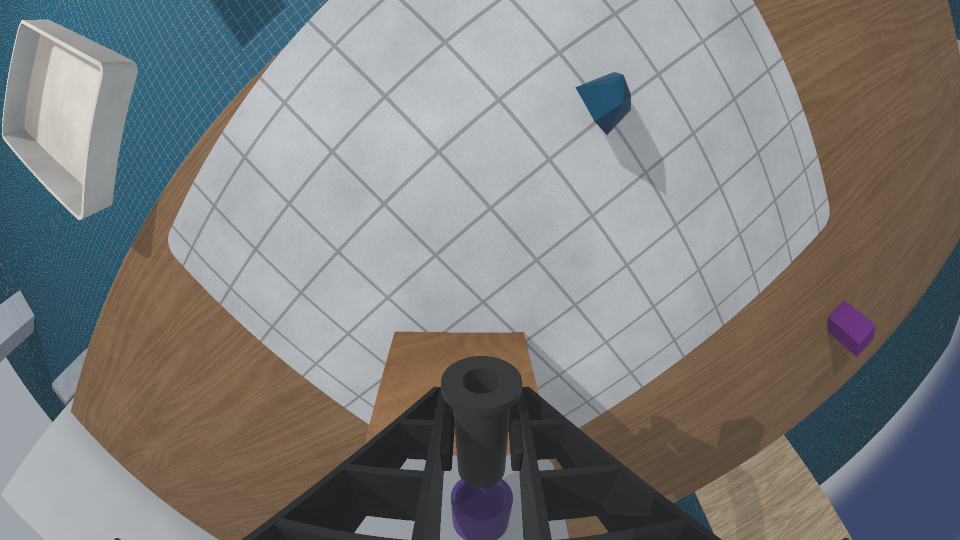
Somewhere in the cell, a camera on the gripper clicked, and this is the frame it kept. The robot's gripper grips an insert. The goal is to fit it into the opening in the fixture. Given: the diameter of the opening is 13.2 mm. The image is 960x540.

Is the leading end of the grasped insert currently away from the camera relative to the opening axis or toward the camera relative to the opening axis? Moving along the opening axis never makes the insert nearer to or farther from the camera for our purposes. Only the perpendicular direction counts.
Away
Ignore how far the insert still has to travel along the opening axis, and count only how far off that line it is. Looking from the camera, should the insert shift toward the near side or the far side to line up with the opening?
Near side
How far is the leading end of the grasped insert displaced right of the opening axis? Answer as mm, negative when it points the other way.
-1
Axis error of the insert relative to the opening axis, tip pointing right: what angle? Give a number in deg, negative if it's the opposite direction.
2
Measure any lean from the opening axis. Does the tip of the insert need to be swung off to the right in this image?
No.
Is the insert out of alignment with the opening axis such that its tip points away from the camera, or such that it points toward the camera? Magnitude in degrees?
1° toward
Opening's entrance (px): (482, 497)
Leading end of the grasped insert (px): (481, 468)
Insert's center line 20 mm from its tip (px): (481, 419)
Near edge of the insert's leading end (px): (480, 487)
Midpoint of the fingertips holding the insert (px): (481, 398)
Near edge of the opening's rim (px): (480, 517)
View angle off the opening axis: 29°
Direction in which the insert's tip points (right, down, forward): [0.00, 0.91, 0.42]
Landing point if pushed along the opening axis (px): (480, 480)
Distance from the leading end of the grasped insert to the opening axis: 6 mm
